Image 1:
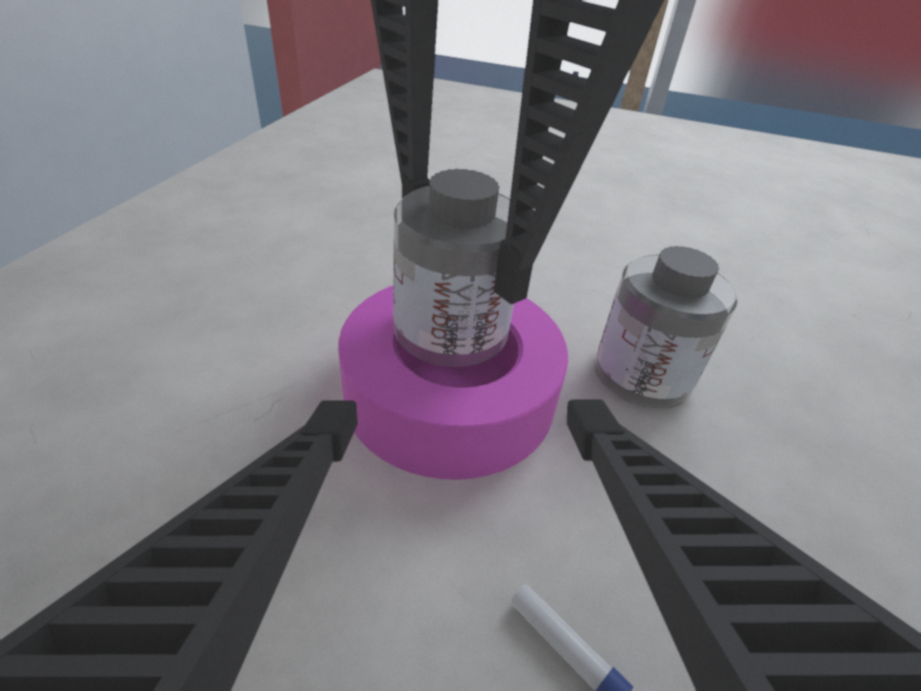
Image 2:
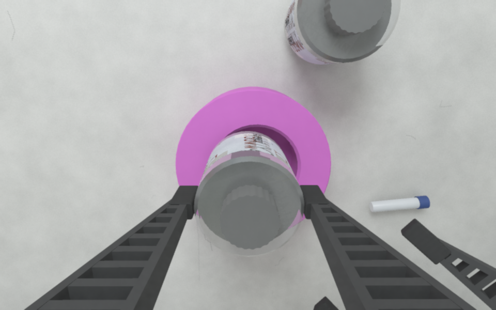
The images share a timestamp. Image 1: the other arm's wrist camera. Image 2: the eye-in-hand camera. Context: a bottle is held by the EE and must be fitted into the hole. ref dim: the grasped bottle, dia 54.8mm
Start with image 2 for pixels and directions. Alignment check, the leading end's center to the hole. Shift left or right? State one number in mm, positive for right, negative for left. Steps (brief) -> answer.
Leading end at [247, 169], hole at [256, 168]
Gap along the axis ≈ 2.3 mm
Pushed straight in, it lands at [247, 168]
Its miss has a component of 9.2 px left
Scale that way ≈ 1.42 px/mm
Offset = 9.2 / 1.42 = 6.5 mm
=> 6.5
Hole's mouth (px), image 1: [458, 341]
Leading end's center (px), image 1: [450, 330]
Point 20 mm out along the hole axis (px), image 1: [461, 307]
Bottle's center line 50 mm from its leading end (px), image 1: [459, 239]
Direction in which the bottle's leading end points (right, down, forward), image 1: [-0.08, 0.74, 0.66]
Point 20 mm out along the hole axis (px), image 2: [257, 178]
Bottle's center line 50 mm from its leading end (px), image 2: [248, 199]
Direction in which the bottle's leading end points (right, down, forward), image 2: [-0.02, -0.28, 0.96]
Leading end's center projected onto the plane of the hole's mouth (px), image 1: [450, 333]
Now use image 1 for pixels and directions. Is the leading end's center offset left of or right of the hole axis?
Left
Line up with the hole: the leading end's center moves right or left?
Right
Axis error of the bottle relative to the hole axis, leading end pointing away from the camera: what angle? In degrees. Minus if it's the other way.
1
